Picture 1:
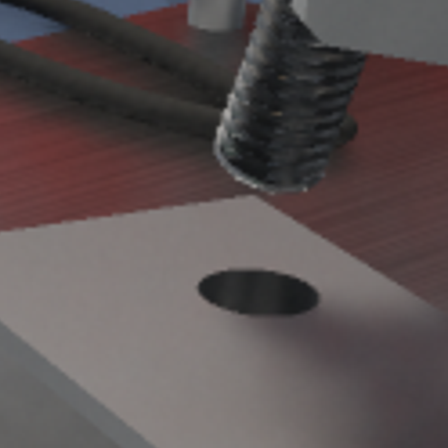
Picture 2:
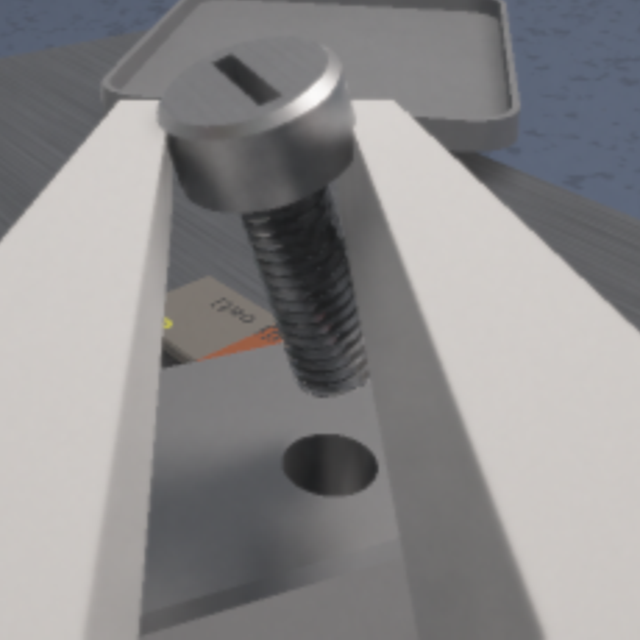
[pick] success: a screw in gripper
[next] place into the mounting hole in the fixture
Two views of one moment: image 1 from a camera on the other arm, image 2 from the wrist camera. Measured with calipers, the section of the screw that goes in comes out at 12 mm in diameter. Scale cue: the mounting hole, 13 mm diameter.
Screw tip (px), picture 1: (267, 161)
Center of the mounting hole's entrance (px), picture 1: (258, 292)
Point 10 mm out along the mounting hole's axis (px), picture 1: (268, 203)
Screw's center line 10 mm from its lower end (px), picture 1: (296, 81)
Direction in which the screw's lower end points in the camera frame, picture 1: [-0.20, 0.69, 0.69]
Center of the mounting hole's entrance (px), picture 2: (329, 463)
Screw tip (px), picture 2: (336, 367)
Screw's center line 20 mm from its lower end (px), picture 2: (298, 245)
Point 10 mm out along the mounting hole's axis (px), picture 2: (331, 398)
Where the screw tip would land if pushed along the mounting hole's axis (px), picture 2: (334, 461)
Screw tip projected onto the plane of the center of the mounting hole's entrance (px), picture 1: (252, 290)
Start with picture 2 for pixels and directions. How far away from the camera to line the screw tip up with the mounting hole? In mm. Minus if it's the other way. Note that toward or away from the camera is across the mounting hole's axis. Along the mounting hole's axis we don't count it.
-0.6
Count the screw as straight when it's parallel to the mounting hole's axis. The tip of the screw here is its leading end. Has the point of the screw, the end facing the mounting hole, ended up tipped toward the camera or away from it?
Away from it
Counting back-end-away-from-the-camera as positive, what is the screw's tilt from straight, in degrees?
-10 degrees
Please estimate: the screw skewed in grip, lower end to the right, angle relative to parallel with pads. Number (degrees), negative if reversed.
16
